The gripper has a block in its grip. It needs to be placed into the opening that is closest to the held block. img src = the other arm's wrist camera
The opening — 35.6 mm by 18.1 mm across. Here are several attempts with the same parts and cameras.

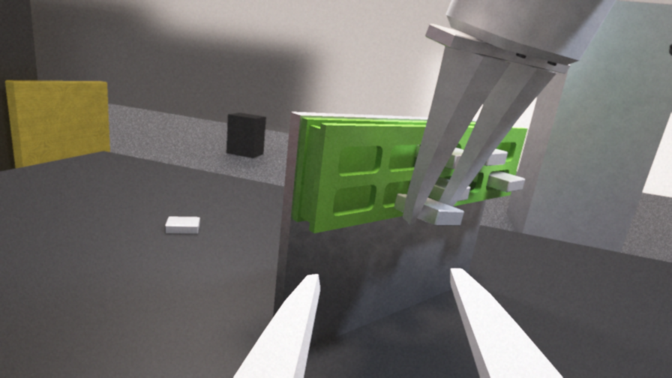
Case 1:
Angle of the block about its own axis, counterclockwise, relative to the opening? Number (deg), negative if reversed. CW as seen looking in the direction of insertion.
-9
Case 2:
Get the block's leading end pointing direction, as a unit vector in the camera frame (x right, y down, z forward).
[-0.60, -0.27, 0.75]

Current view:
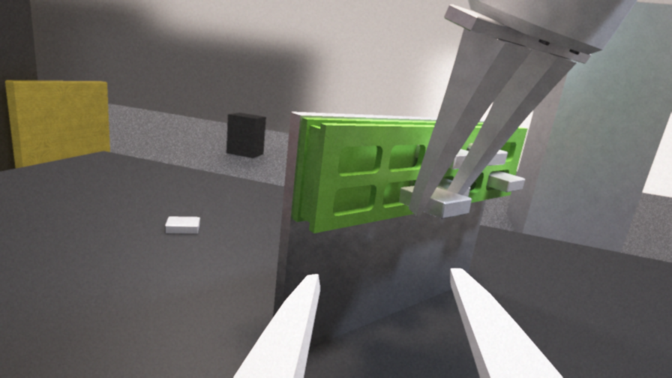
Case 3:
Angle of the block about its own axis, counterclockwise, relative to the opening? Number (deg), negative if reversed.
0
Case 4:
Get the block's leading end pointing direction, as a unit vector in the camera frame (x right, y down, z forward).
[-0.60, -0.25, 0.76]

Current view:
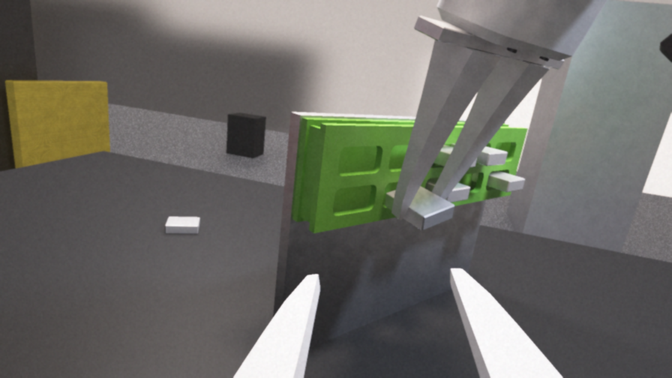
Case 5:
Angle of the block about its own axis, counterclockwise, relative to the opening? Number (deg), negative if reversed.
+11
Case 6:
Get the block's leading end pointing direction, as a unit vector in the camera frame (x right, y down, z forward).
[-0.55, -0.40, 0.73]

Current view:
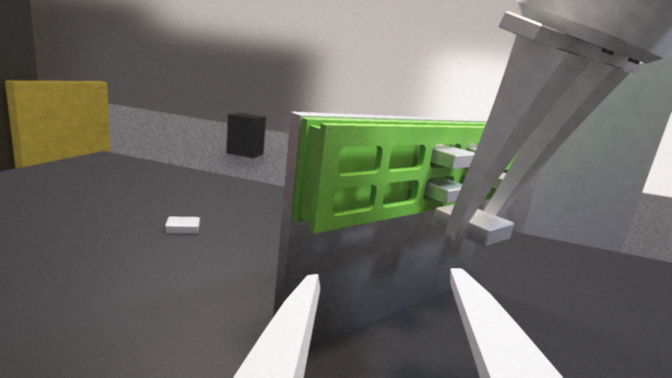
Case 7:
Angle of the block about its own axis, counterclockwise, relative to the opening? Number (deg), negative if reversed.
0
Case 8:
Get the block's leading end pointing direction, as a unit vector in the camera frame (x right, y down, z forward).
[-0.61, -0.30, 0.73]

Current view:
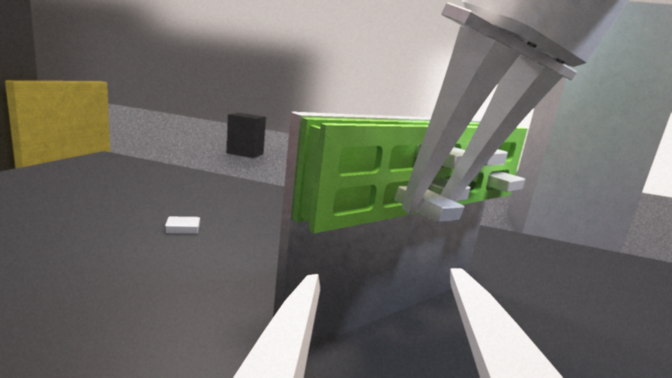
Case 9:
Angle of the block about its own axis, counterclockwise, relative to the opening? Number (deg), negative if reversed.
-7
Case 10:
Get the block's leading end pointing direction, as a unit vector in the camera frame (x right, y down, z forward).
[-0.65, -0.36, 0.66]

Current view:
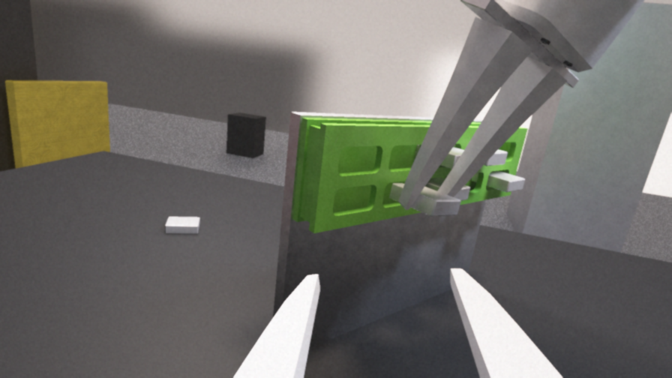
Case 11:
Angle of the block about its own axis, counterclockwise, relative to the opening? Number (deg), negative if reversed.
-6
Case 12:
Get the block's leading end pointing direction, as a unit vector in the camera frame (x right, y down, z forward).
[-0.62, -0.30, 0.72]

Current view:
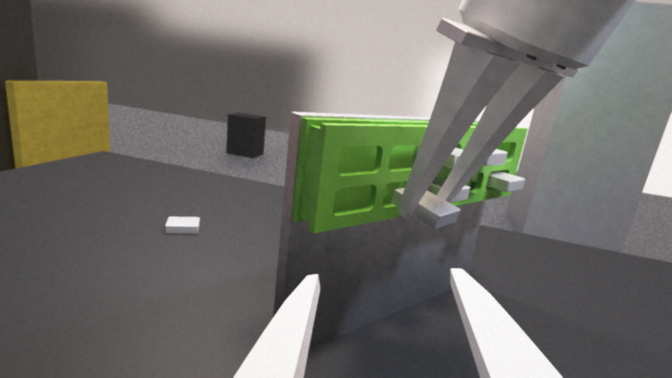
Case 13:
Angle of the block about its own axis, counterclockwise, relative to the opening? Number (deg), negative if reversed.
-2
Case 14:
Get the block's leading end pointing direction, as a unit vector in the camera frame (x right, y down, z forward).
[-0.66, -0.45, 0.60]

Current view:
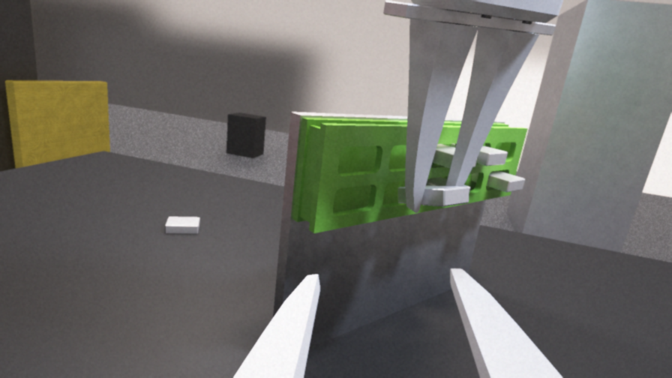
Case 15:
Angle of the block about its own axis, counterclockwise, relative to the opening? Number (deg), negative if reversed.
-2
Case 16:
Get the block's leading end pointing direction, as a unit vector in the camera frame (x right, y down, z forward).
[-0.66, -0.03, 0.75]
